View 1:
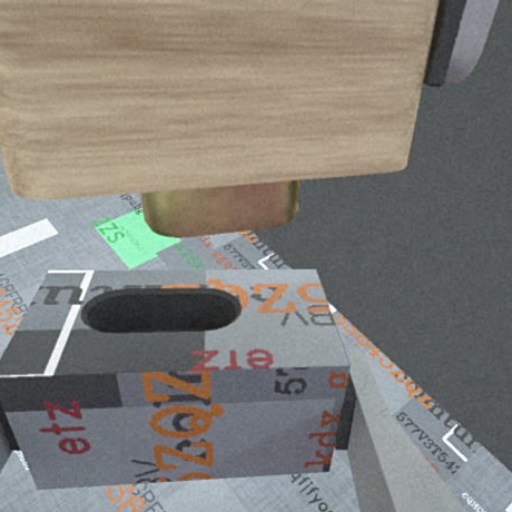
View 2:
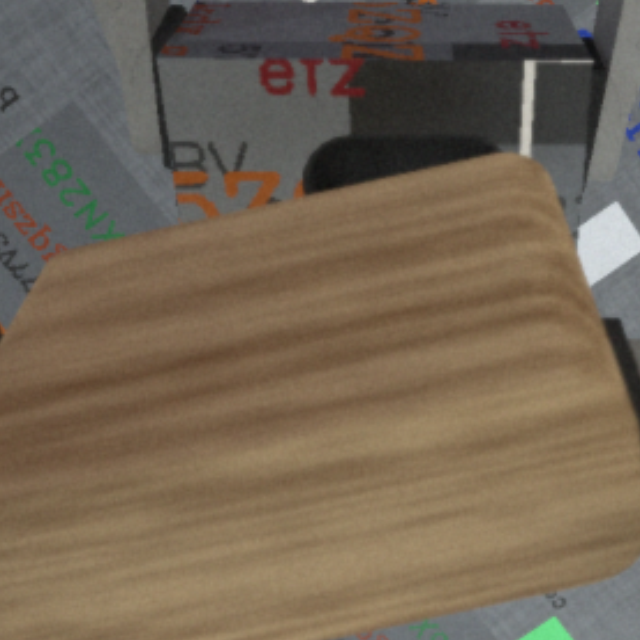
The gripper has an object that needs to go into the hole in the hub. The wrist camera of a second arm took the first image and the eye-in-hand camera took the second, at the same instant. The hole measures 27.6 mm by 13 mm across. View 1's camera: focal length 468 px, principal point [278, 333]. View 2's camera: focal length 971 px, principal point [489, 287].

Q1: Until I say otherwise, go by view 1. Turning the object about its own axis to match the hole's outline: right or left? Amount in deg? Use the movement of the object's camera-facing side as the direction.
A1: 13° left

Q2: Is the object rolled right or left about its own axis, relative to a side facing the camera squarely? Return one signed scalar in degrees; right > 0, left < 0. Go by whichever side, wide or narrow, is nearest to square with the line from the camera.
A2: 13

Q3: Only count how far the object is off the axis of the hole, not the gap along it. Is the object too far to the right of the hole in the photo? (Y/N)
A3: Y

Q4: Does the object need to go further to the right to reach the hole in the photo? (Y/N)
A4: N

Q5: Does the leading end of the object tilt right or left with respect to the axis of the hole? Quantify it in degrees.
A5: 1° right

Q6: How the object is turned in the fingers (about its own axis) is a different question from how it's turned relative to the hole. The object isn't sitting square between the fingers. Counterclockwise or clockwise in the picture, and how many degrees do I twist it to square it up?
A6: Clockwise, 13°

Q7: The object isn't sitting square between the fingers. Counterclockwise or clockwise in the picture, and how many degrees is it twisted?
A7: Counterclockwise, 13°

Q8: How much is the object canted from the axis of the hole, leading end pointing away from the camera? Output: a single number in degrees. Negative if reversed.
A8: -1

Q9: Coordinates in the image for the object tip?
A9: [223, 219]

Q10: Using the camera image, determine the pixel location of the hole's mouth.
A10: [163, 308]

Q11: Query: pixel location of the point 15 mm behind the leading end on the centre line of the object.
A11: [220, 123]

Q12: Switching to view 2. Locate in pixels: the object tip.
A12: [316, 244]

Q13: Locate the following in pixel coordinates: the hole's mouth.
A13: [409, 184]

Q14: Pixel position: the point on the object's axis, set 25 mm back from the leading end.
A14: [301, 364]

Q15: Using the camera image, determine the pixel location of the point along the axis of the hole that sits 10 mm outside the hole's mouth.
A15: [410, 216]

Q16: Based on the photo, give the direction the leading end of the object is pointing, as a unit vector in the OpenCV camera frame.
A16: [-0.10, -0.52, 0.85]

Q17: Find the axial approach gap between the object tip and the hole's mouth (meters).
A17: 0.0179

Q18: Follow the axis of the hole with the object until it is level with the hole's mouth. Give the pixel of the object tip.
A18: [326, 182]

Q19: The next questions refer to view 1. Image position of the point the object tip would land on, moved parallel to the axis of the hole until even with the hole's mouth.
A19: [224, 308]
